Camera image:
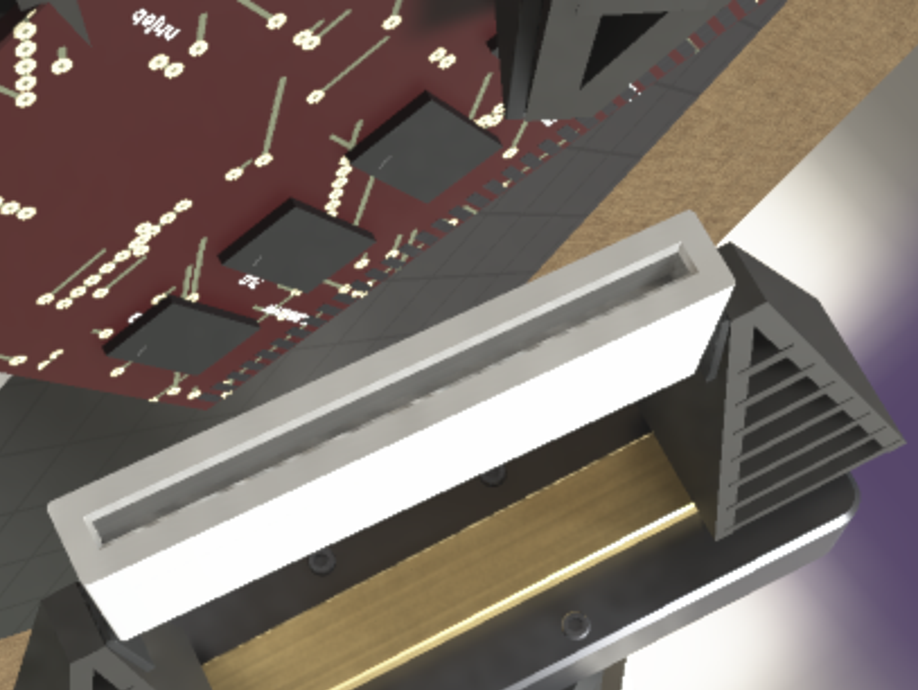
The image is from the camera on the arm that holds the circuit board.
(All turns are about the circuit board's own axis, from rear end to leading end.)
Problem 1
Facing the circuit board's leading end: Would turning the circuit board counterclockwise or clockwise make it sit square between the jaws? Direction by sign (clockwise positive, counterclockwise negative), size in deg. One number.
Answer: -24.7

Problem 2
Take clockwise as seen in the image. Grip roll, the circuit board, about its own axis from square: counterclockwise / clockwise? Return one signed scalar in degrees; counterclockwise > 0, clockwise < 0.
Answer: 24.7

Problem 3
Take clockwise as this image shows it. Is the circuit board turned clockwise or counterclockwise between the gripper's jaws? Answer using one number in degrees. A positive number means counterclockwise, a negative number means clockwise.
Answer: 24.7

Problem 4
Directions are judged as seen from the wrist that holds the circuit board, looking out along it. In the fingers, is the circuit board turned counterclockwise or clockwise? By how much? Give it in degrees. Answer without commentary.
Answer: counterclockwise, 24.7°
